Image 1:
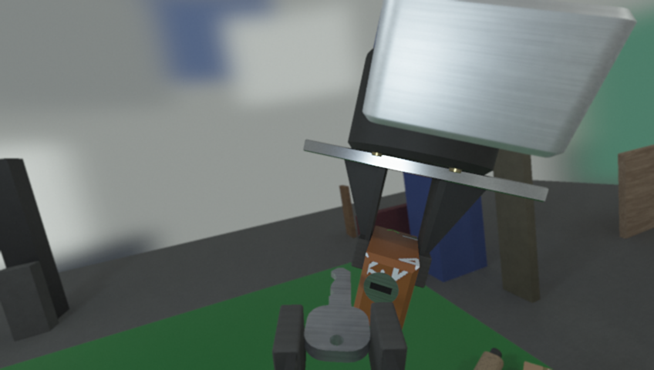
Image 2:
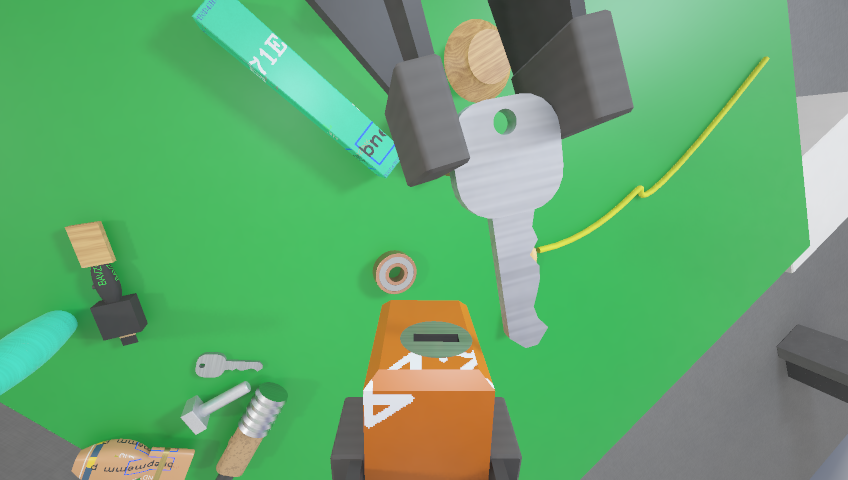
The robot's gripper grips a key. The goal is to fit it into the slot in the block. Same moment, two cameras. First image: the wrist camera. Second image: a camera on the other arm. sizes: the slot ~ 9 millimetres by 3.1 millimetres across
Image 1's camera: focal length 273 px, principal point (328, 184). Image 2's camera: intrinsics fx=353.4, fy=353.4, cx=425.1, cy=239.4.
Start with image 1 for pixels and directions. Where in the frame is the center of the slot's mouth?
(380, 288)
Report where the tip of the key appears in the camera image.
(340, 270)
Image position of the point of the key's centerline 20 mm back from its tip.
(339, 298)
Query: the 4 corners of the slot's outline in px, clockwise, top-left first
(370, 281), (392, 288), (390, 295), (369, 288)
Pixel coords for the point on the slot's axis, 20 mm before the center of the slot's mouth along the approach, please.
(375, 319)
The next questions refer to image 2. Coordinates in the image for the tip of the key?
(528, 343)
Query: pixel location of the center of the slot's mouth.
(436, 337)
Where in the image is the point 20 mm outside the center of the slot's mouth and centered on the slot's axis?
(439, 240)
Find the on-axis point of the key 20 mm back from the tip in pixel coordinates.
(516, 246)
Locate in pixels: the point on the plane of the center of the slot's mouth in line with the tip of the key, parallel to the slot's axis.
(528, 344)
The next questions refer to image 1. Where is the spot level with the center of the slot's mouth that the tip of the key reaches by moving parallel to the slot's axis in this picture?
(340, 270)
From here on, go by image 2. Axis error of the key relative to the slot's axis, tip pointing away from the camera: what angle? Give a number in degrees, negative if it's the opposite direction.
4
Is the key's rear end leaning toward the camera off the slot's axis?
Yes
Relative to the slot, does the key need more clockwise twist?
Yes.
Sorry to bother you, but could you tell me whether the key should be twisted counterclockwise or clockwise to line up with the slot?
Clockwise
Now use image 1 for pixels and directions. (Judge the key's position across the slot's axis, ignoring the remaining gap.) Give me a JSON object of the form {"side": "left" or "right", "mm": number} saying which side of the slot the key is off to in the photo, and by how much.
{"side": "left", "mm": 18.0}
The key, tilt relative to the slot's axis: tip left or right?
Left
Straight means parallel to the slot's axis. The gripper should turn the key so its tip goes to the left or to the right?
So the tip goes to the right.
